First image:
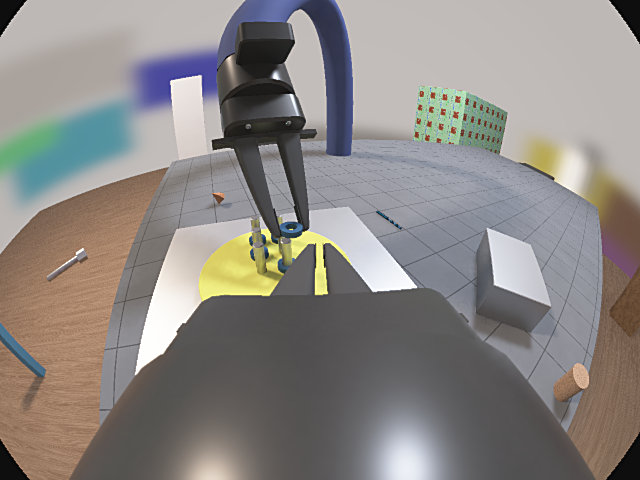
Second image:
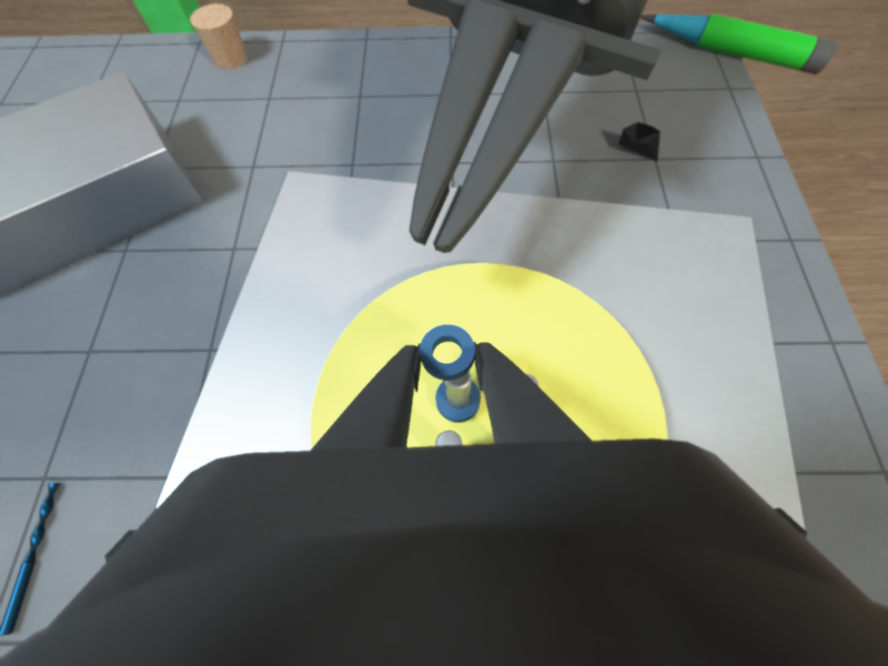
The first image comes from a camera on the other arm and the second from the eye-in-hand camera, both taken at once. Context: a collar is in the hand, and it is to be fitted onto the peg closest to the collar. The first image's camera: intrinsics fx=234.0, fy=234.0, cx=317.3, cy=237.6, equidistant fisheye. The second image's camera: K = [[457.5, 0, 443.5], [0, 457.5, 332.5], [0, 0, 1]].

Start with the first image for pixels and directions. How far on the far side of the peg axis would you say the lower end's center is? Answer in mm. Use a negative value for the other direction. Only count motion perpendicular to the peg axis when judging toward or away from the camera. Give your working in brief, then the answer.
The first image: lower end at [291, 232], peg at [285, 240]
The second image: lower end at [447, 355], peg at [458, 375]
Let g be the gap along the axis, d the offset away from the first image's camera, and s the offset to the right in the first image
s ≈ 4.5 mm
In the first image it looks 5.5 mm out along the axis: 0.83 g + 0.56 d - 0.01 s = 5.5
In the second image it looks 6.5 mm out along the axis: 0.34 g - 0.91 d + 0.25 s = 6.5
Solving: g = 8.5 mm, d = -2.7 mm
Answer: -2.7
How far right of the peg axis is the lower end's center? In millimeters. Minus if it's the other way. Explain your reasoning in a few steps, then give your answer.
Lower end at [291, 232], peg at [285, 240]
Gap along the axis ≈ 8.5 mm
Pushed straight on, it lands at [291, 241]
Its miss has a component of 5.6 px right
Scale that way ≈ 1.26 px/mm
Offset = 5.6 / 1.26 = 4.4 mm
Answer: 4.4
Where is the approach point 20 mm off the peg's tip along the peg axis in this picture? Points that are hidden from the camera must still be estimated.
[284, 218]
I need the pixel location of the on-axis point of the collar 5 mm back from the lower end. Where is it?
[291, 227]
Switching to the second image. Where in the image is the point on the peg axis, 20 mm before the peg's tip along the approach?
[459, 352]
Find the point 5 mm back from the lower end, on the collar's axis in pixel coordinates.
[446, 349]
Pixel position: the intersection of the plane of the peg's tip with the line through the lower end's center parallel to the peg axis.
[448, 365]
